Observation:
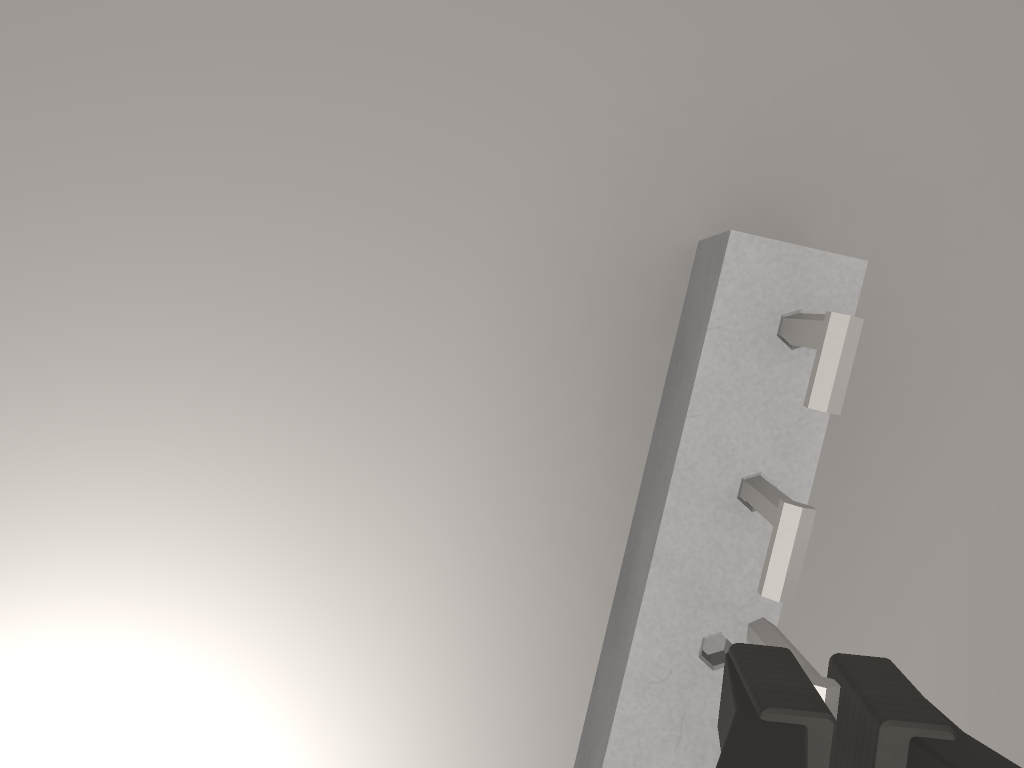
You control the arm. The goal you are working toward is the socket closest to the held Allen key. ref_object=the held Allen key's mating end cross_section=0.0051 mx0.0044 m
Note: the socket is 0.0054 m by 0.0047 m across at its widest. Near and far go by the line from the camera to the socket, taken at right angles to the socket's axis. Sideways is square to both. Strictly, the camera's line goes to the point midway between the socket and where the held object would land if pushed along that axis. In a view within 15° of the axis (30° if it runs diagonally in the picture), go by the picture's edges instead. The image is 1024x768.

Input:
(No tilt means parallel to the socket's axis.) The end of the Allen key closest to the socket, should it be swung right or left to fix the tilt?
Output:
It should be swung right.
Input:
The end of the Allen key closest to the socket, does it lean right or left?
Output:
It leans left.
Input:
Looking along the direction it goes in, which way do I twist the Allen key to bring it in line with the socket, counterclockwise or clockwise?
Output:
Twist it 7.4° clockwise.
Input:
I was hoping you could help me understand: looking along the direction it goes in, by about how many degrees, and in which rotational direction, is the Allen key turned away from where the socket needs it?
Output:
7.4° counterclockwise
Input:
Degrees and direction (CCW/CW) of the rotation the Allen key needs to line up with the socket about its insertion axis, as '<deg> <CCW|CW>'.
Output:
7.4 CW
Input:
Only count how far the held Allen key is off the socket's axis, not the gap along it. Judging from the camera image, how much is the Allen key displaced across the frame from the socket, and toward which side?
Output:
7 mm toward the right
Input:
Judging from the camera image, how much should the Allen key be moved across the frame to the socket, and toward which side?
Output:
7 mm toward the left
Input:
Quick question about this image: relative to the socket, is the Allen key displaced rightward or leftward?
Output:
It's displaced rightward.
